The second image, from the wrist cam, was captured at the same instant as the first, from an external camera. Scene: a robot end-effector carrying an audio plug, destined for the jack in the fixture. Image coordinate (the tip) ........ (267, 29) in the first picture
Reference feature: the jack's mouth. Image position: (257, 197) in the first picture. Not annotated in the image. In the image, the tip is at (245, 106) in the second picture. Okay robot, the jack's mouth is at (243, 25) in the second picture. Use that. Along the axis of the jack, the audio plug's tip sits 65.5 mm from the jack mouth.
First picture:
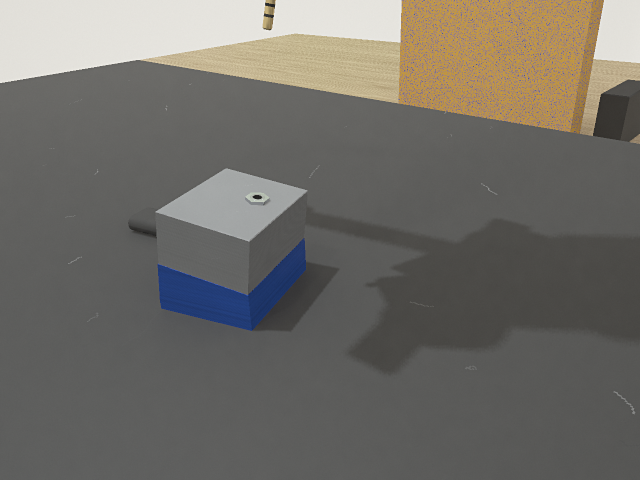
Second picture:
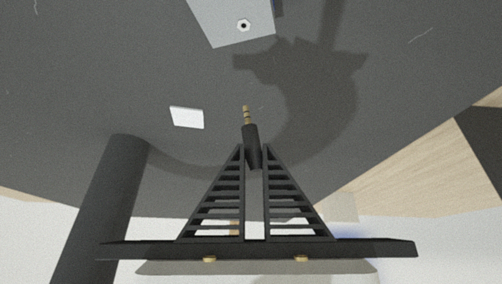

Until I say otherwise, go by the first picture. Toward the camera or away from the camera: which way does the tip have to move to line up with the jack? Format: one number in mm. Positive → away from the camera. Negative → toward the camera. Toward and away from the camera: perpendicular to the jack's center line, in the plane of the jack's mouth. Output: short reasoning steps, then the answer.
The first picture: tip at (267, 29), jack at (257, 197)
The second picture: tip at (245, 106), jack at (243, 25)
Let g be the gap along the axis, d the offset away from the first picture's camera, and s the offset to the right in the first picture
s ≈ 1.0 mm
In the first picture it looks 59.1 mm out along the axis: 0.9 g + 0.44 d = 59.1
In the second picture it looks 40.2 mm out along the axis: 0.61 g - 0.57 d + 0.55 s = 40.2
Solving: g = 65.4 mm, d = 0.5 mm
Answer: -0.5

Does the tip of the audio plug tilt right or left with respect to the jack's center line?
Left

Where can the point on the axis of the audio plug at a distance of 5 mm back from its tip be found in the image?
(268, 14)

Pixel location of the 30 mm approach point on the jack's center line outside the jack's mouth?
(260, 126)

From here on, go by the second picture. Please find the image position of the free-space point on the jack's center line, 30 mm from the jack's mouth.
(243, 58)

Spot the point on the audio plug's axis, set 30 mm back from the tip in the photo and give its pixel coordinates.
(253, 154)

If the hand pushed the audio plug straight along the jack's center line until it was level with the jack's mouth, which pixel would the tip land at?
(245, 25)

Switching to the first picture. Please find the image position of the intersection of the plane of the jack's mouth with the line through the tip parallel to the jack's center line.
(259, 196)
